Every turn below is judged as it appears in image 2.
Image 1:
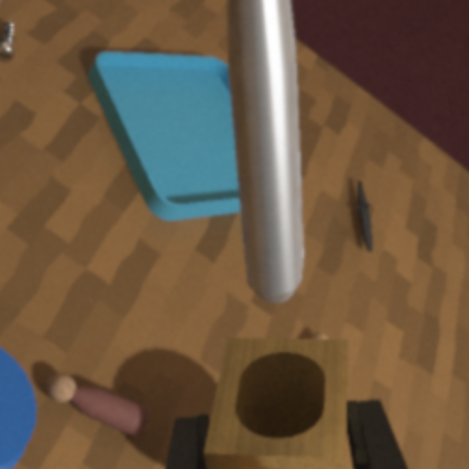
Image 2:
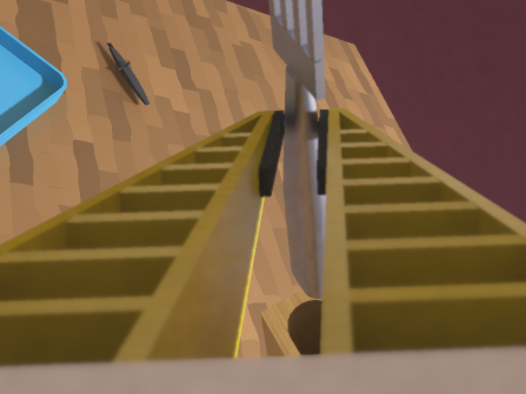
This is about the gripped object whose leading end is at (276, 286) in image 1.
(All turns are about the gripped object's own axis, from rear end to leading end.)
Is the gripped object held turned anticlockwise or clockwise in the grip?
anticlockwise

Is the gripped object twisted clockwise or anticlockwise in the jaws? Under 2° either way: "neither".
anticlockwise
